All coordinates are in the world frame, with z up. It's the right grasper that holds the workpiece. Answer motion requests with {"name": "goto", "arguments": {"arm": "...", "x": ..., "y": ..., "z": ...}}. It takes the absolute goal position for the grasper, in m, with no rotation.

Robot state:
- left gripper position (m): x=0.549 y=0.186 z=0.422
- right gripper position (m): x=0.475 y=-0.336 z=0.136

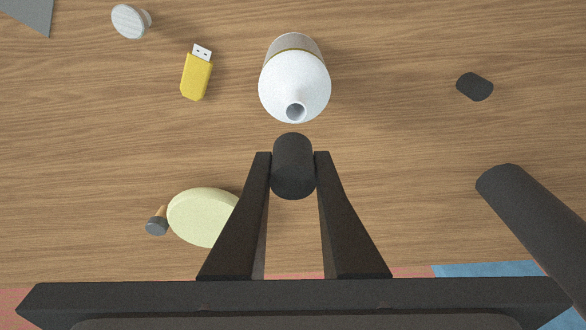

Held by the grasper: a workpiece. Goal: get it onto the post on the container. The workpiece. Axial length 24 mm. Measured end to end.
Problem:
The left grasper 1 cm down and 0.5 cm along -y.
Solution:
{"name": "goto", "arguments": {"arm": "left", "x": 0.549, "y": 0.181, "z": 0.412}}
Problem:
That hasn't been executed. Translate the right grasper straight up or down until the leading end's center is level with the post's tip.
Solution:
{"name": "goto", "arguments": {"arm": "right", "x": 0.475, "y": -0.336, "z": 0.102}}
